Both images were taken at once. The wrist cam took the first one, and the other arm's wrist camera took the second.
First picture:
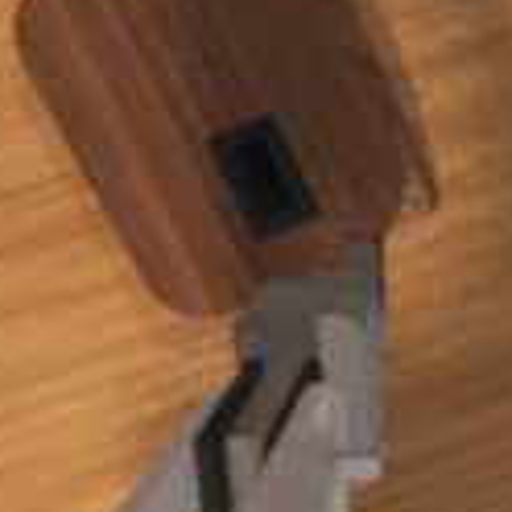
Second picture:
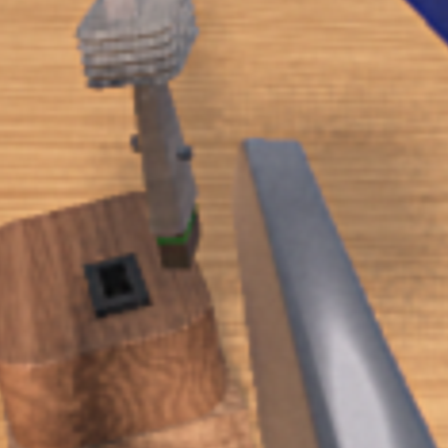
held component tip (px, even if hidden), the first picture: (368, 272)
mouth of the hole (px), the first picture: (262, 178)
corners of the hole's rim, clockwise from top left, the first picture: (228, 149), (260, 136), (296, 207), (264, 220)
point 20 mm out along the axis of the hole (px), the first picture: (233, 210)
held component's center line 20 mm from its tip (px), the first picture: (348, 313)
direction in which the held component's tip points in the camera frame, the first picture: [0.00, -0.35, 0.94]
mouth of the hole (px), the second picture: (115, 280)
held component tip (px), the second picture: (183, 252)
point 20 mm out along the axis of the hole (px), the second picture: (96, 201)
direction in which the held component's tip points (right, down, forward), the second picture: [0.21, 0.86, 0.46]
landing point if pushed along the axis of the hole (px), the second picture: (194, 310)
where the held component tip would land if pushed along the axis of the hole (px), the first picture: (380, 247)
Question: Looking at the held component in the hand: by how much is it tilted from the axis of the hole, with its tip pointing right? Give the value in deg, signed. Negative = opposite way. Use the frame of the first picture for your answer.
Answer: 0.0
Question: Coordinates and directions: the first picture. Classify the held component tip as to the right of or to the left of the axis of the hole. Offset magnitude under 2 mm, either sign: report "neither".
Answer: right
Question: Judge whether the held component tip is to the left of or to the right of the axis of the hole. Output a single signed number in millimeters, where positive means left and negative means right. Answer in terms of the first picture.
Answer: -20
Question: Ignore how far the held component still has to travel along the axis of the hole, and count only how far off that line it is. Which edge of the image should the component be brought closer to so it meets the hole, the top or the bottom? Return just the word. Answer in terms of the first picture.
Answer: top
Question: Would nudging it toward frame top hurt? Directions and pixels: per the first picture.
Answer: No
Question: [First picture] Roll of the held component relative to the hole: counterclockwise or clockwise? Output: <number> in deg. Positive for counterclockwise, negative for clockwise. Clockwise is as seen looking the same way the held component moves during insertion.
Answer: -22.0
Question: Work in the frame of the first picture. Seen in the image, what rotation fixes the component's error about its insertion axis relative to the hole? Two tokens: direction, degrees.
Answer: anticlockwise 22.0
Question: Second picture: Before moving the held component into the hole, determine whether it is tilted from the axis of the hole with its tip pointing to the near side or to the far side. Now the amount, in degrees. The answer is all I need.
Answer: 0.0°
